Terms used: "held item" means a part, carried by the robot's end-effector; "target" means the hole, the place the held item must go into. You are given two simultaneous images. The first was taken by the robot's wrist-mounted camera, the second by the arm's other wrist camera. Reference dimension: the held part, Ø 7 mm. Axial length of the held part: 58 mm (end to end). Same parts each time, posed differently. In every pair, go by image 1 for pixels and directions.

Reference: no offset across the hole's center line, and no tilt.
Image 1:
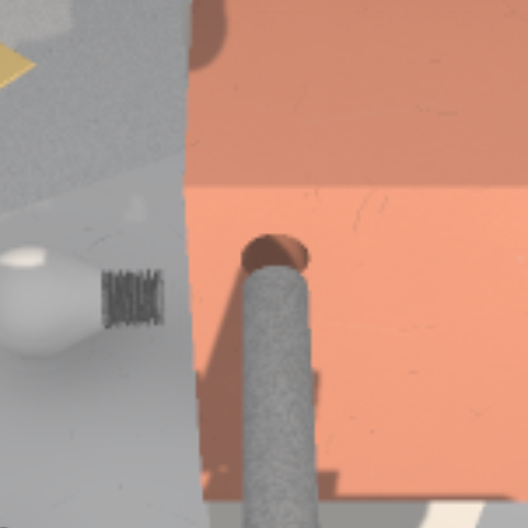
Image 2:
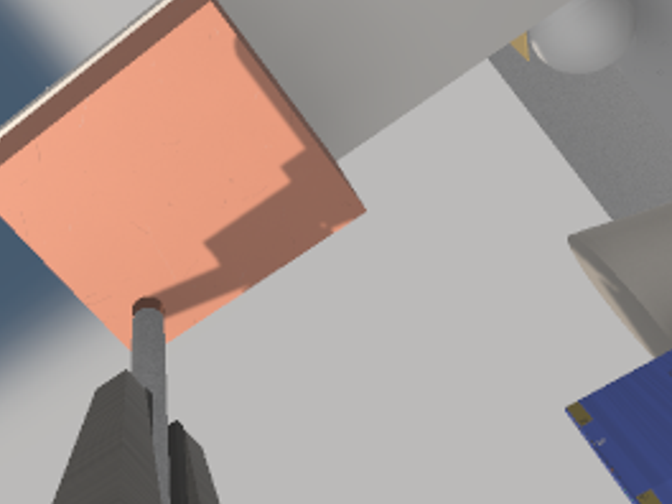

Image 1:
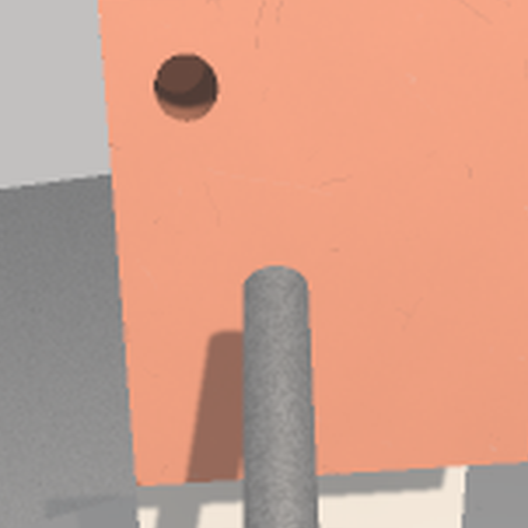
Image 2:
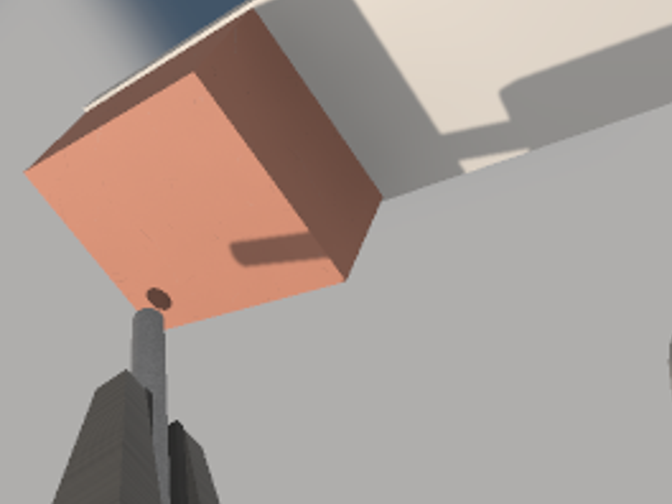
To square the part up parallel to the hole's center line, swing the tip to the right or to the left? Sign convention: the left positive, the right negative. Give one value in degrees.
4
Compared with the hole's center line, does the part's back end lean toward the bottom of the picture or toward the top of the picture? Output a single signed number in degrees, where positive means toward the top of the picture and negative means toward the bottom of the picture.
-31
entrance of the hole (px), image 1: (186, 88)
